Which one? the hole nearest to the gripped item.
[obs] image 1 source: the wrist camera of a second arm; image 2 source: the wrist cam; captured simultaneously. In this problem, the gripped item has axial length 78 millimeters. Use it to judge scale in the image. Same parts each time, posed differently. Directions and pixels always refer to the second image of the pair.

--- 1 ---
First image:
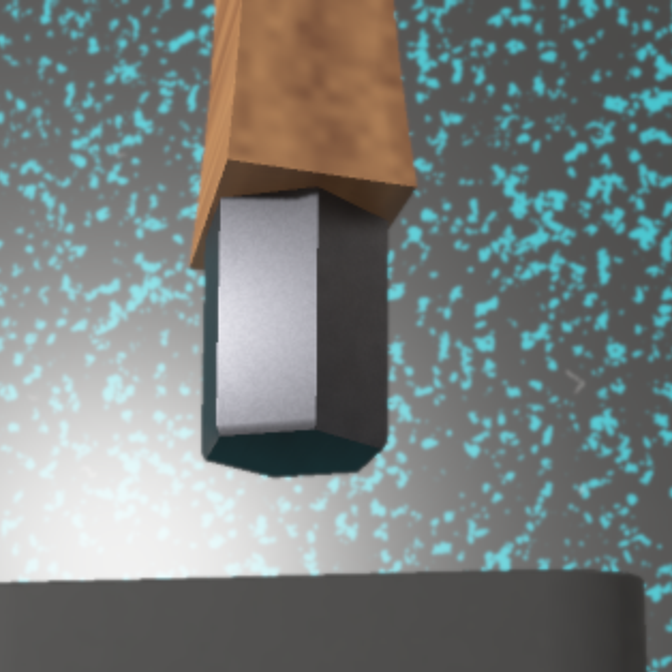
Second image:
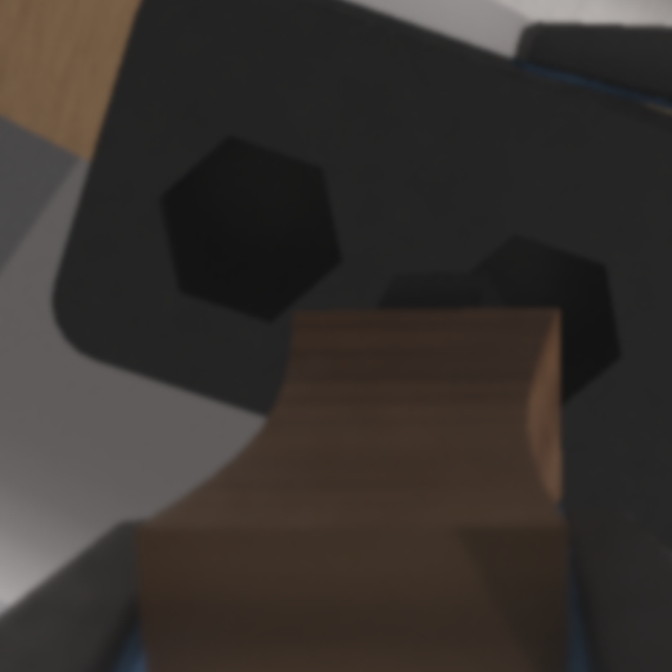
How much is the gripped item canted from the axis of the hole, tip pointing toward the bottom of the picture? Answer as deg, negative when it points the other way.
+2
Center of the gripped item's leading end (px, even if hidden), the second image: (443, 348)
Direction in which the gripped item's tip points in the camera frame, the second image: [0.05, -0.20, 0.98]

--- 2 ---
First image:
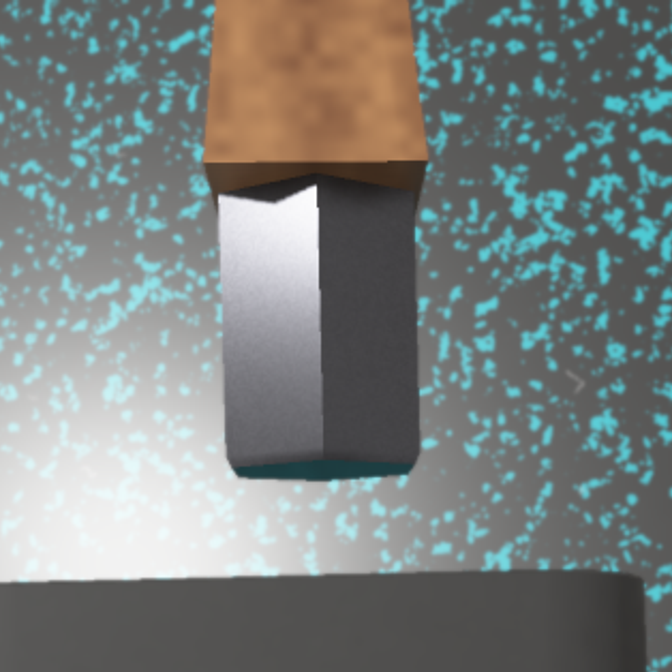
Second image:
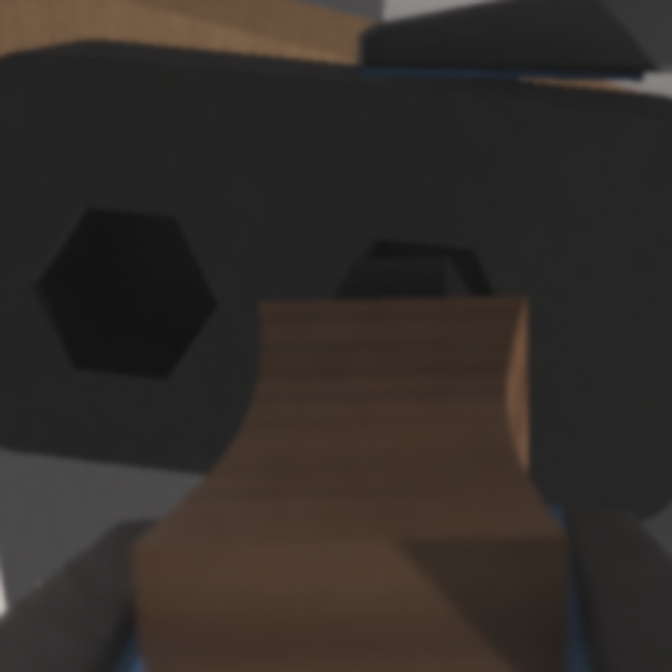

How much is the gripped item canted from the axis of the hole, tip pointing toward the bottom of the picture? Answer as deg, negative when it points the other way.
-1
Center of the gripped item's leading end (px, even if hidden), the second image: (404, 332)
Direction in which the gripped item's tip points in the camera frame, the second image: [0.00, -0.23, 0.97]

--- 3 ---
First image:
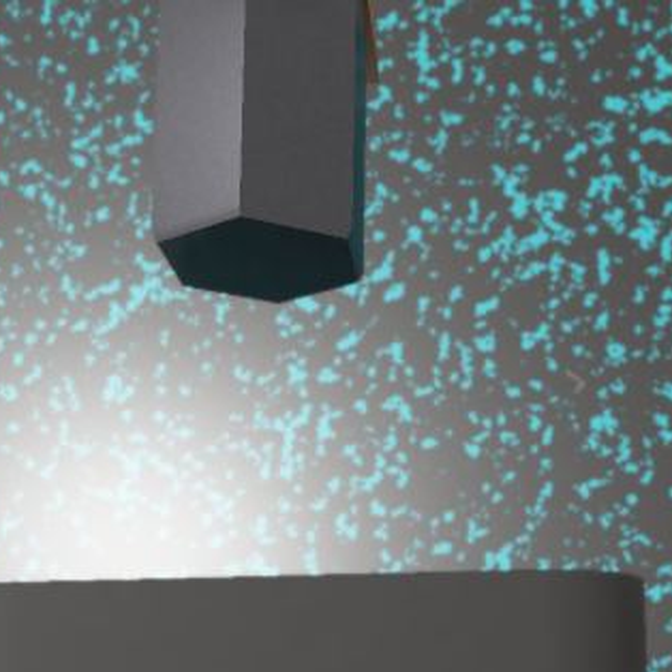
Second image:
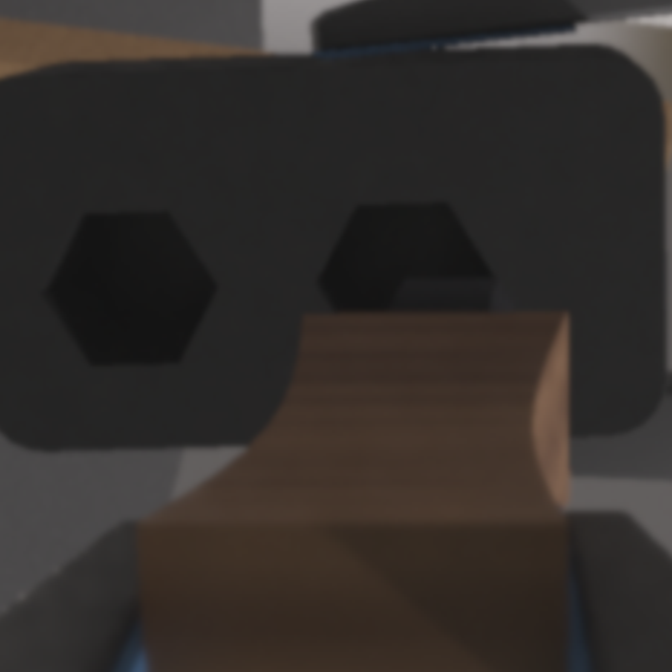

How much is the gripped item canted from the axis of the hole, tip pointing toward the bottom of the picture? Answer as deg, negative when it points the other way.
+1
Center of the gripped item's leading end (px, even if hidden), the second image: (453, 353)
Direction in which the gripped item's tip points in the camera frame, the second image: [0.07, -0.19, 0.98]

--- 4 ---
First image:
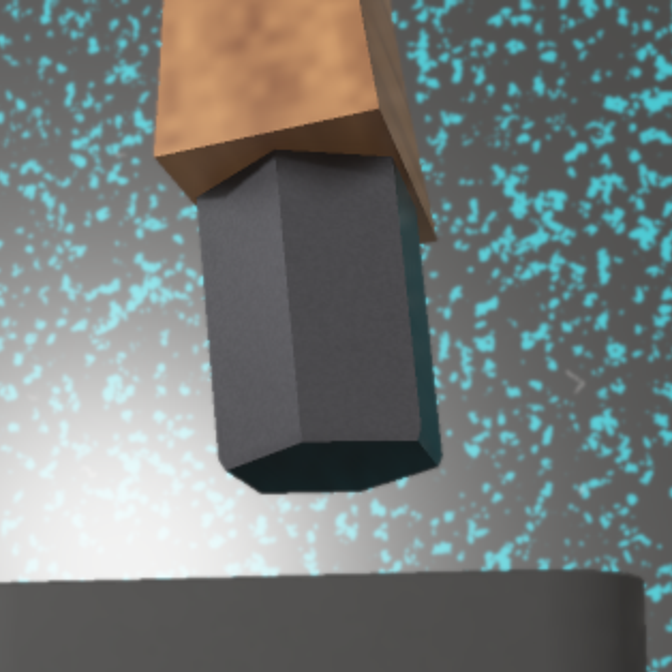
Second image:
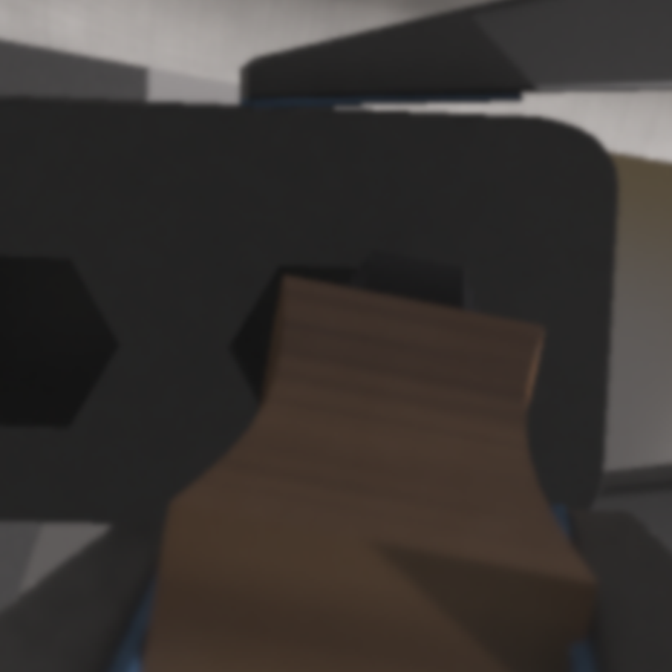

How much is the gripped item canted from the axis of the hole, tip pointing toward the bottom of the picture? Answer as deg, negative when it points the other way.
-5
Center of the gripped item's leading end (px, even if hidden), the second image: (404, 332)
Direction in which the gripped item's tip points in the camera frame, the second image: [0.00, -0.23, 0.97]

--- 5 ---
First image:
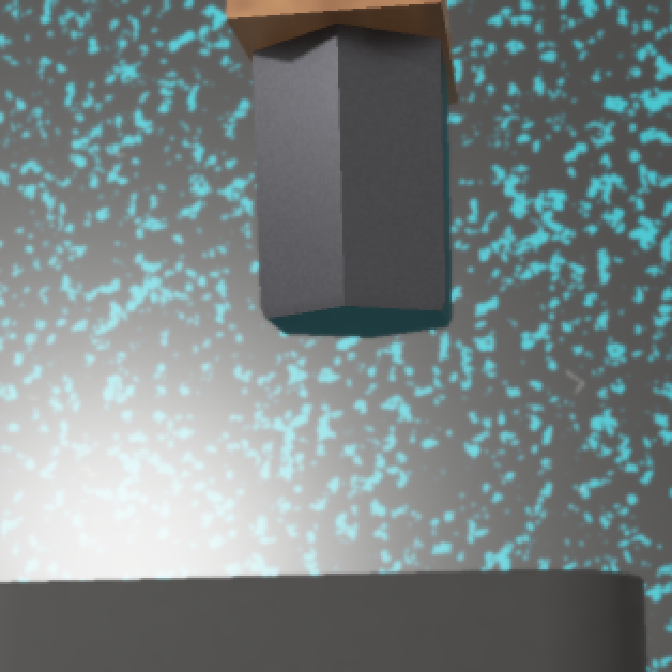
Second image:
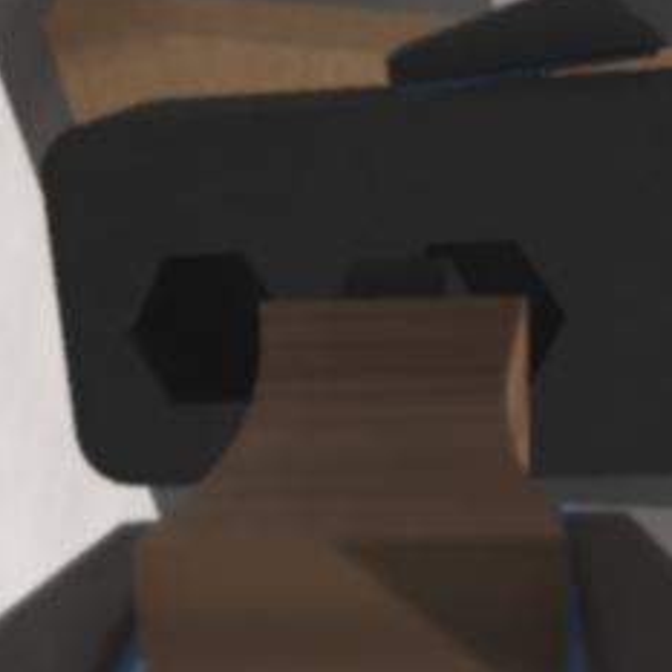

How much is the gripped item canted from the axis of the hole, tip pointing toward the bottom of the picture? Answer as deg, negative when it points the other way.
+1
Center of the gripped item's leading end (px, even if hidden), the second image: (404, 332)
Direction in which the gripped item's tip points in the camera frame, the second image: [0.00, -0.23, 0.97]
